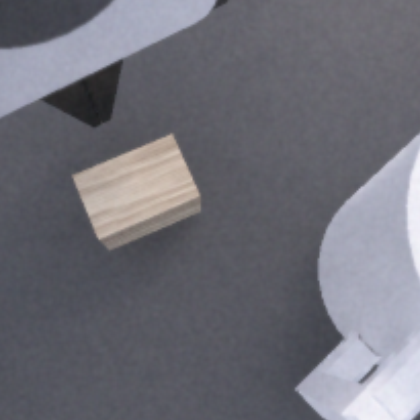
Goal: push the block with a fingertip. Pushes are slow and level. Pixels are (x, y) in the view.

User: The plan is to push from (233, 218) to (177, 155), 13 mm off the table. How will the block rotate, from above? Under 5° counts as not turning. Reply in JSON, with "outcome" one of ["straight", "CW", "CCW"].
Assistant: {"outcome": "CCW"}
